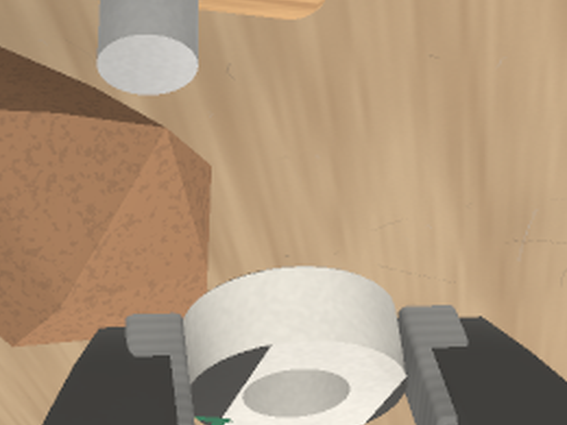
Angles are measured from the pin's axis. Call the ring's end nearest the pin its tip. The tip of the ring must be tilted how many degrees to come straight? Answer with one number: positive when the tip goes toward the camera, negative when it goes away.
+4.1°

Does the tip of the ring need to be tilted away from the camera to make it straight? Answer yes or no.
no

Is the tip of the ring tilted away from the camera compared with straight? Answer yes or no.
yes

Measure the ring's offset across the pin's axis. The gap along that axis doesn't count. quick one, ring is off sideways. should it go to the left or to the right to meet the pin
to the left

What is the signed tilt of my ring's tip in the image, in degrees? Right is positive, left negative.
-3.8°

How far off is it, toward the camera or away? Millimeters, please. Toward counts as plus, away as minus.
-17.3 mm

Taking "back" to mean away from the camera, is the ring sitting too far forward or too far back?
too far back
